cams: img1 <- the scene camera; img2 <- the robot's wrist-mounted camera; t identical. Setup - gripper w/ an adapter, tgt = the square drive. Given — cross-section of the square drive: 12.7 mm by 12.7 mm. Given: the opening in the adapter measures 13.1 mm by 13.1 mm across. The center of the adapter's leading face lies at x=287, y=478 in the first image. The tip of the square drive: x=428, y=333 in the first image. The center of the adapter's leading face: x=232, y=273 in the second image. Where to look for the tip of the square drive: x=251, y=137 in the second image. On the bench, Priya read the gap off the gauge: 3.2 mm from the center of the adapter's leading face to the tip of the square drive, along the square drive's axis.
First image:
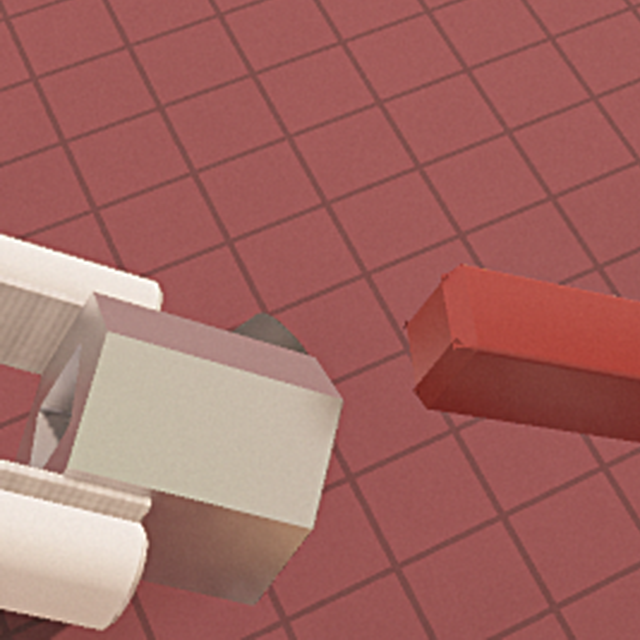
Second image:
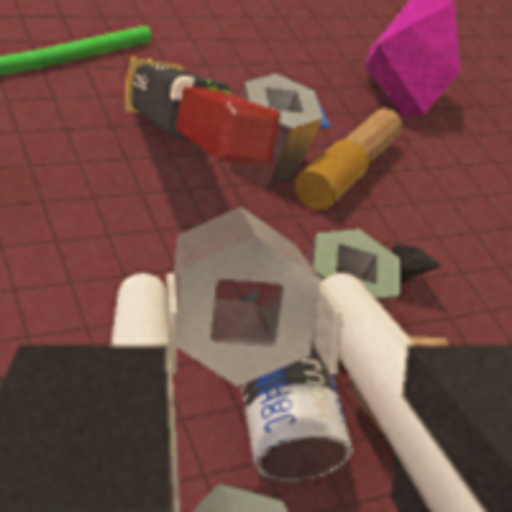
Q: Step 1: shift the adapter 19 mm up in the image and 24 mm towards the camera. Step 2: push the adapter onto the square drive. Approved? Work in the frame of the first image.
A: Not yet. Swing the adapter's rear end 7° down in the image and 5° towards the camera, pivoting on its leading end. Roll it 4° clockwise, as seen from its rear end. Then make that move, and push it straight on.
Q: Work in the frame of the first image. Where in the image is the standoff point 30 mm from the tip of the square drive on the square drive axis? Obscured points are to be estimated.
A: x=179, y=287
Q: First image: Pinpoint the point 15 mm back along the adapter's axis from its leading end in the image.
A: x=170, y=447
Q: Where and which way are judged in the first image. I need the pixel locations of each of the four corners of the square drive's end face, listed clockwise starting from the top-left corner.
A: x=444, y=270, x=457, y=343, x=413, y=396, x=401, y=323
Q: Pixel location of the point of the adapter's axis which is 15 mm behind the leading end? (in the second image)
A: x=239, y=292
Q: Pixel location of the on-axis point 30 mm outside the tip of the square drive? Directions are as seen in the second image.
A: x=293, y=158
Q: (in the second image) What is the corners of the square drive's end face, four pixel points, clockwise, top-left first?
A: x=233, y=109, x=278, y=116, x=269, y=163, x=224, y=157
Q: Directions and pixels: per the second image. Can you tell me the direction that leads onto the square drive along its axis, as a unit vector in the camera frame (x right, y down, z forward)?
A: [-0.15, -0.33, 0.93]
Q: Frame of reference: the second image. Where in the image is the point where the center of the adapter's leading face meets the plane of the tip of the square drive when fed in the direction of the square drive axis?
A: x=229, y=269
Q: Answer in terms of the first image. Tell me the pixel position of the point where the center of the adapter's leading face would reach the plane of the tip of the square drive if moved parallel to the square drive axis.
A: x=311, y=481
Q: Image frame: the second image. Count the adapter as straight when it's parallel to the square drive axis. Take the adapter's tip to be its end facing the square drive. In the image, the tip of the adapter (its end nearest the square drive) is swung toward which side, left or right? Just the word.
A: right
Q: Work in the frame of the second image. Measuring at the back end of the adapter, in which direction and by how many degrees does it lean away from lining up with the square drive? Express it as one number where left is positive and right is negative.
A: +8°
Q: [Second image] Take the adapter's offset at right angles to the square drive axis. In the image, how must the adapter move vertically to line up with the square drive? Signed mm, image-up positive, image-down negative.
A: +30 mm
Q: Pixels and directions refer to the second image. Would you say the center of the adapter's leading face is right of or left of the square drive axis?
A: Left
